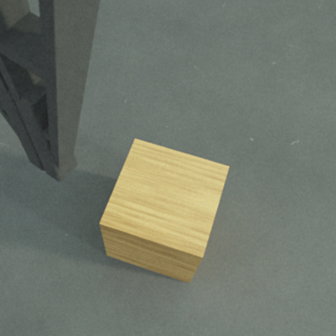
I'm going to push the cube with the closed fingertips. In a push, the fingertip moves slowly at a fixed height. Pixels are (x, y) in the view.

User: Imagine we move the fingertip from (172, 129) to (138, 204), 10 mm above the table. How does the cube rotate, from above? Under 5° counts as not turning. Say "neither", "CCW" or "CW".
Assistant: CCW
